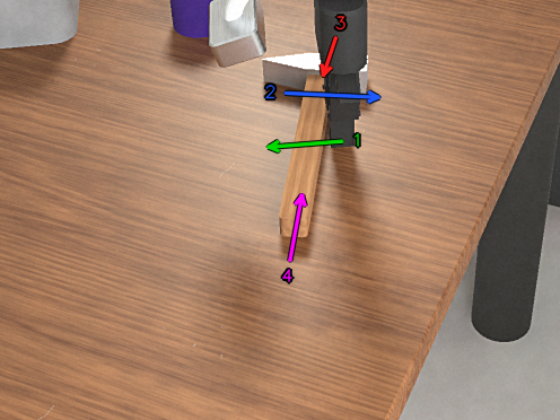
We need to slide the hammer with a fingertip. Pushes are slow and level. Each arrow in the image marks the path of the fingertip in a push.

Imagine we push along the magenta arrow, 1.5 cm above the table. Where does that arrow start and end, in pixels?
From (290, 260) to (302, 195)

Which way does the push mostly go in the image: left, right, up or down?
up

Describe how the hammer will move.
It slides along with almost no turn.
